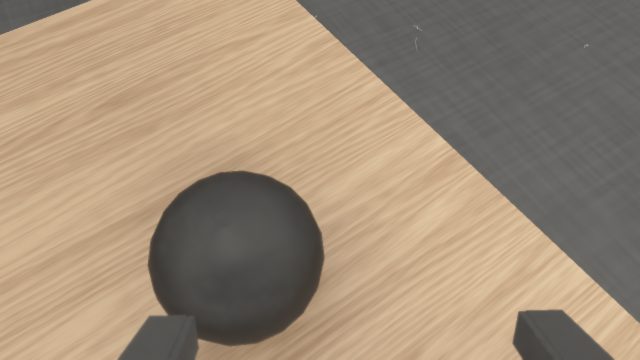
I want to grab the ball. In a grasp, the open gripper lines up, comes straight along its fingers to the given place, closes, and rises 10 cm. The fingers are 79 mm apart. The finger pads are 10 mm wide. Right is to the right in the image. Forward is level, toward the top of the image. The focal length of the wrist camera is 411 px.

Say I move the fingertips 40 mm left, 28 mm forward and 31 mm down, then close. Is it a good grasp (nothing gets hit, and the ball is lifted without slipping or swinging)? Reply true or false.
true

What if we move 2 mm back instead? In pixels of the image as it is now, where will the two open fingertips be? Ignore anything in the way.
[196, 339] and [516, 334]

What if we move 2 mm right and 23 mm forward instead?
[217, 242] and [501, 238]

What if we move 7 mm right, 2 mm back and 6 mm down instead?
[229, 343] and [533, 338]

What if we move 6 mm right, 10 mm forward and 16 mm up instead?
[213, 274] and [559, 269]
